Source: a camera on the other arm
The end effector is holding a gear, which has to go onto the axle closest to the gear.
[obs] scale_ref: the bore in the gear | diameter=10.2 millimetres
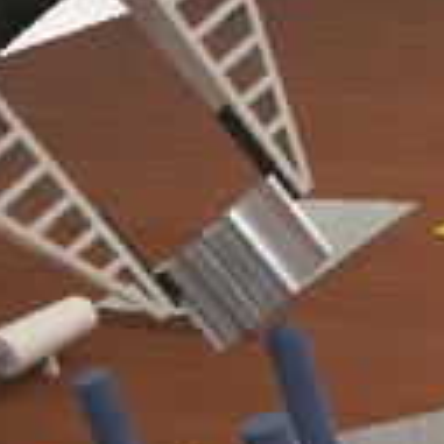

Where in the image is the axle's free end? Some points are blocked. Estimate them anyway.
[283, 330]
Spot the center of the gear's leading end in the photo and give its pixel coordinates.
[274, 301]
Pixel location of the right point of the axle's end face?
[303, 324]
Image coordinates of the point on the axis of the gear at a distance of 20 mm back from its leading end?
[215, 229]
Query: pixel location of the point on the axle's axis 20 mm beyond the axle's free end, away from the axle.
[257, 246]
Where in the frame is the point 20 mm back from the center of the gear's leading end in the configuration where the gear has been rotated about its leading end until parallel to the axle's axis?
[247, 214]
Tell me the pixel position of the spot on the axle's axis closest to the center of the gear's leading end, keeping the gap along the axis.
[273, 299]
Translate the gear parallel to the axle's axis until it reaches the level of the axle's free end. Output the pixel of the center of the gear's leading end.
[284, 332]
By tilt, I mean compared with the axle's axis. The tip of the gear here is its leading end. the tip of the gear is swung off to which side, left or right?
right
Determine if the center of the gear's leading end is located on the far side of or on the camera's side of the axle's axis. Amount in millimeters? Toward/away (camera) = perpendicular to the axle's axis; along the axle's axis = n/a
Unclear from this view: somewhere between 6.0 mm to the camera's side and 5.0 mm to the far side. I'd look again from closer, or from another side.
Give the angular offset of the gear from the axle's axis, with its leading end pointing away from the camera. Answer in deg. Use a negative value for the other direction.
-13
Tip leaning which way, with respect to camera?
Toward the camera.
